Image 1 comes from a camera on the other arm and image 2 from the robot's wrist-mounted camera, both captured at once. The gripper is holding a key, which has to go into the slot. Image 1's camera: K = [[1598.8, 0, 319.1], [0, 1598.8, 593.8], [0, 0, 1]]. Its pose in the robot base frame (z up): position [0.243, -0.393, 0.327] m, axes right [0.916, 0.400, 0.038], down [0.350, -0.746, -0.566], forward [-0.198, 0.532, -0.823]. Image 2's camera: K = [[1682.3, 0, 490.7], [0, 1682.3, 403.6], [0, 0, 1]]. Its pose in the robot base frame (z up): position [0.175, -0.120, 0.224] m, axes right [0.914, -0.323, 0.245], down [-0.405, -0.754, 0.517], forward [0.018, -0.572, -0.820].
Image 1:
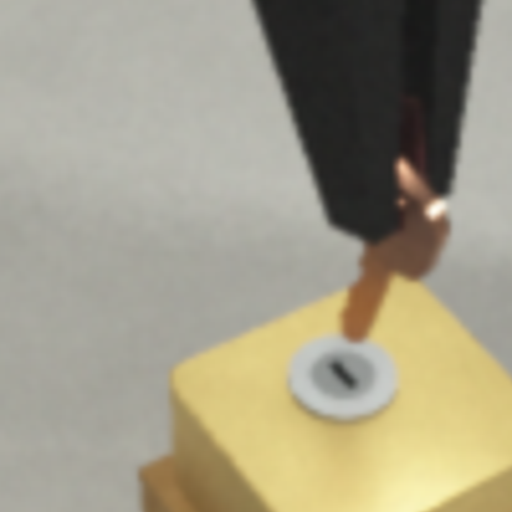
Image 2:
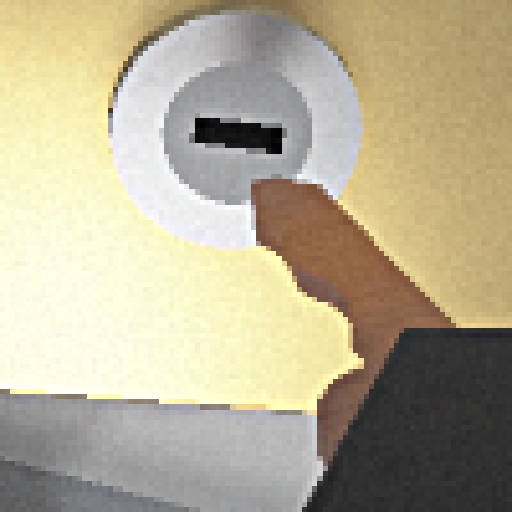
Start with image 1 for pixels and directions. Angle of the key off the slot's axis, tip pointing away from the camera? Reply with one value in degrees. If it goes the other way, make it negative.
12
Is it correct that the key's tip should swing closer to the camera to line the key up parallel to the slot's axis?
yes
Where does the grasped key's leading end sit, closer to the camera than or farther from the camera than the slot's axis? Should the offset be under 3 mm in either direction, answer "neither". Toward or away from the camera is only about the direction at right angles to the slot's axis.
neither
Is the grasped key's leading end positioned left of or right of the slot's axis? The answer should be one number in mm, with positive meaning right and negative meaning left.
0.4
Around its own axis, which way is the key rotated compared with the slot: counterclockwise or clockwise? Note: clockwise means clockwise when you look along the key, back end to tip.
counterclockwise
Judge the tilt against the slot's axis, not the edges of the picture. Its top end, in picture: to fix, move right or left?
left
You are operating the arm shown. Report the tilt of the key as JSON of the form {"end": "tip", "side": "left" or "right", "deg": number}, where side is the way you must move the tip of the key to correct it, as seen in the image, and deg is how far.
{"end": "tip", "side": "right", "deg": 9}
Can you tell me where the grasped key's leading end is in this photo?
(348, 335)
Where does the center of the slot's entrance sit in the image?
(343, 374)
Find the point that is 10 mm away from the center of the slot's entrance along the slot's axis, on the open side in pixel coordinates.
(345, 341)
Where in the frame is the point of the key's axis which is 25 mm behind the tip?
(375, 266)
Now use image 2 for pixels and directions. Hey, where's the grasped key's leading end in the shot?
(264, 191)
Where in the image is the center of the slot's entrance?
(238, 134)
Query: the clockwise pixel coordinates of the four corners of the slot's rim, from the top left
(195, 115), (284, 126), (280, 153), (191, 143)
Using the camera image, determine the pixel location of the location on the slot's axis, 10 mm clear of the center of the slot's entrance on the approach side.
(252, 179)
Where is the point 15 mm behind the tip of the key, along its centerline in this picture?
(337, 271)
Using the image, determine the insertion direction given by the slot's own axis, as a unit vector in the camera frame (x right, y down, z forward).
[-0.25, -0.52, 0.82]
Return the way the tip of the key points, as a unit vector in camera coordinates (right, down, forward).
[-0.48, -0.51, 0.71]
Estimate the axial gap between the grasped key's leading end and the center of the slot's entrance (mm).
12.2
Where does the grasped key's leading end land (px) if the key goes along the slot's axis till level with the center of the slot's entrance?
(245, 135)
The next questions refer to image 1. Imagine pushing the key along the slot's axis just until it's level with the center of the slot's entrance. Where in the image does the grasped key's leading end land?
(345, 376)
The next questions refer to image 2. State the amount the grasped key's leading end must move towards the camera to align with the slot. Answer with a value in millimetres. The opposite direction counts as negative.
0.3
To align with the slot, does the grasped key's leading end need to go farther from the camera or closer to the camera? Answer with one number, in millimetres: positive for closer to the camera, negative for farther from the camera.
0.3
